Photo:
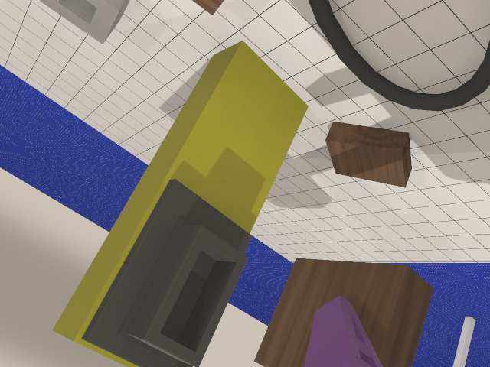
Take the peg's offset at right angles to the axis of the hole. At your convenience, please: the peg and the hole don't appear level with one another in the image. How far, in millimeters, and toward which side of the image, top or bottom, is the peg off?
Toward the bottom, 1.1 mm
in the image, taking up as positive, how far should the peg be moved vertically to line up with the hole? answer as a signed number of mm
+1.1 mm
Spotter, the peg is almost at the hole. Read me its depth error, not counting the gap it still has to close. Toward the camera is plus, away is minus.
-1.3 mm
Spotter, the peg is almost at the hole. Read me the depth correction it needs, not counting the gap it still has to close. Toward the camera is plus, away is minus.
+1.3 mm
